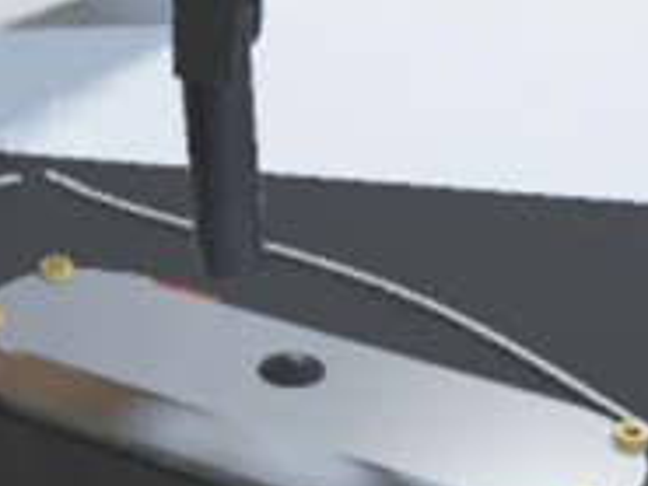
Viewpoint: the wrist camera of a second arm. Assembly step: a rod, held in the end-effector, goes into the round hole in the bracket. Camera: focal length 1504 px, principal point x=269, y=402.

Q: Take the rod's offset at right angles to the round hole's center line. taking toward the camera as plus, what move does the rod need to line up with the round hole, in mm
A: -6.5 mm

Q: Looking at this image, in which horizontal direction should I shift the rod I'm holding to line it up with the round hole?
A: To the right.

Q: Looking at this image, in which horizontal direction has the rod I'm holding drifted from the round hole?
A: To the left.

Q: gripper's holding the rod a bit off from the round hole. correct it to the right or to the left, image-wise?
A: to the right

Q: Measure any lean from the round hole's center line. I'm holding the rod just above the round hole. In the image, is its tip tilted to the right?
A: Yes

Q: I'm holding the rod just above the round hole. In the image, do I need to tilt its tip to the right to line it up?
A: No

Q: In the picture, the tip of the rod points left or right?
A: right
